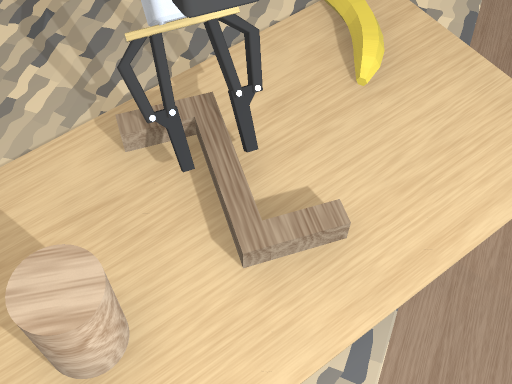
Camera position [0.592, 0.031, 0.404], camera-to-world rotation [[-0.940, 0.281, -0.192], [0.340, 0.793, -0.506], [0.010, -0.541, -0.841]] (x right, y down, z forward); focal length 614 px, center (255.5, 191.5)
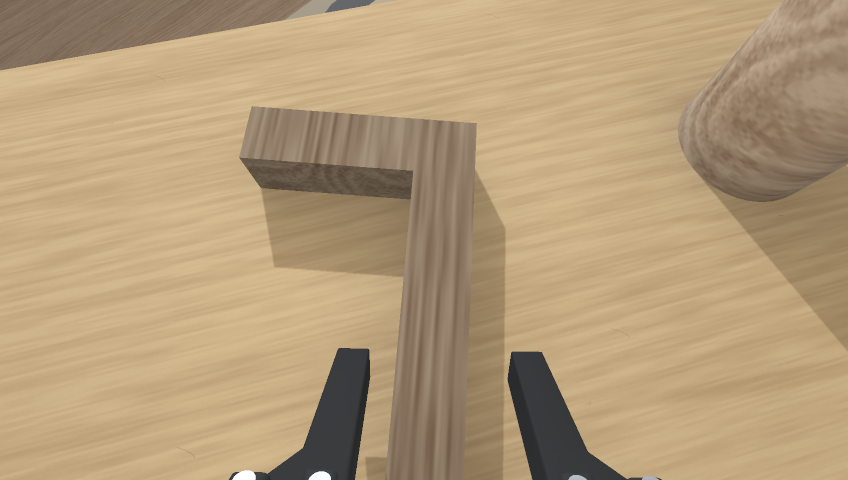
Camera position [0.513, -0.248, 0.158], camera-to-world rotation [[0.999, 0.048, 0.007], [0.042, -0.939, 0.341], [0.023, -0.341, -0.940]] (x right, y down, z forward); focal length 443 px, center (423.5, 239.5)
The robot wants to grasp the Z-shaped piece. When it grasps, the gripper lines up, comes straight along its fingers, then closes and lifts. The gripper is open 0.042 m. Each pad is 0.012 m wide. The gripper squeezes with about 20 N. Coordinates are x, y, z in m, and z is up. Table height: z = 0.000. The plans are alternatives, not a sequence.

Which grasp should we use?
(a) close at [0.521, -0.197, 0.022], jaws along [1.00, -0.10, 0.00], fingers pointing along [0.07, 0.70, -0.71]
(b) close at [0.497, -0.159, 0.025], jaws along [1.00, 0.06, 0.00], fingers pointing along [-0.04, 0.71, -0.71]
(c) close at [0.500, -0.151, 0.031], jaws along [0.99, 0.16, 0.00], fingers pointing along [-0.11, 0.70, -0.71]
(a)

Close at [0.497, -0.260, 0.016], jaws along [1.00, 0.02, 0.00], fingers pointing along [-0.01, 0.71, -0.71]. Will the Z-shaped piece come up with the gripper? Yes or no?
No

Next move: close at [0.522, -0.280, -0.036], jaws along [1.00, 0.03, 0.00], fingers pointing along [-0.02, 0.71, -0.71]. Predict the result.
A finger hits the table on the way in.

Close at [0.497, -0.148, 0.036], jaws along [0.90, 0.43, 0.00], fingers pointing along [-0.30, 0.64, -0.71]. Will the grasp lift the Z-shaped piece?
No
